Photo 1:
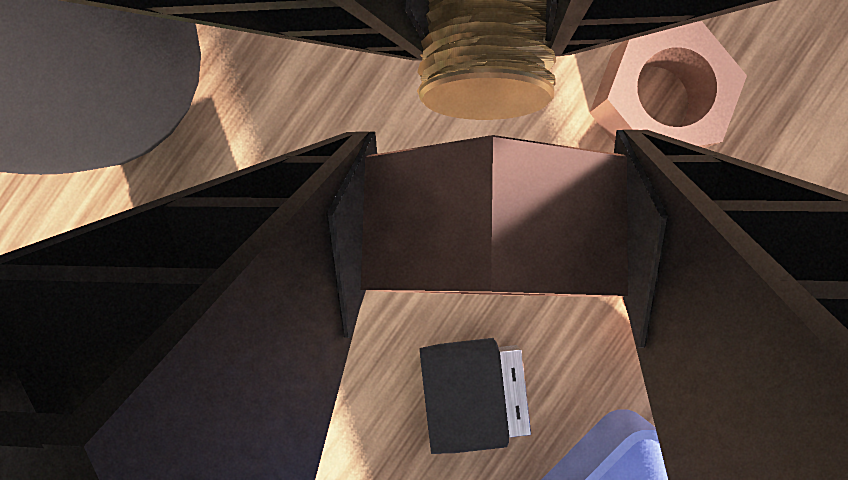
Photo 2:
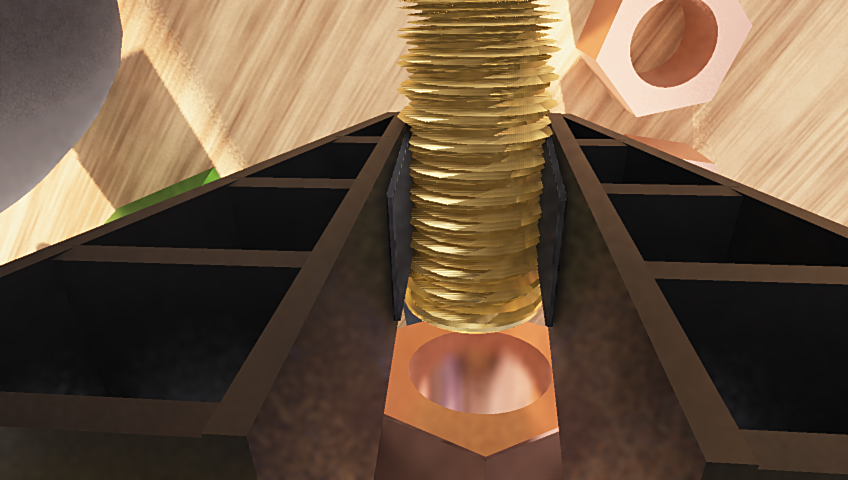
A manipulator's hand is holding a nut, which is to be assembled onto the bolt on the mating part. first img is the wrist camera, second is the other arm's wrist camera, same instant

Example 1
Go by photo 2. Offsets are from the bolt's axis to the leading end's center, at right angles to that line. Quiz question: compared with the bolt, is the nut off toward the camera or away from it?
Toward it
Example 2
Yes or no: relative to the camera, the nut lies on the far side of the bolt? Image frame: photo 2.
No
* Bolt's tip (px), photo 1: (485, 101)
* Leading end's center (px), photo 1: (492, 170)
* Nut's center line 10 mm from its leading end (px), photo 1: (491, 242)
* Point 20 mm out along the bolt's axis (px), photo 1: (483, 240)
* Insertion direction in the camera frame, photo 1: [0.02, -0.99, 0.10]
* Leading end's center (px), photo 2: (479, 367)
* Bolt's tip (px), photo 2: (472, 299)
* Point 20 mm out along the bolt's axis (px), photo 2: (470, 413)
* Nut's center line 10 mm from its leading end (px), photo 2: (478, 422)
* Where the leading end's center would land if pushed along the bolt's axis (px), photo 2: (481, 304)
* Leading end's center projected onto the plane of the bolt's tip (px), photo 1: (493, 97)
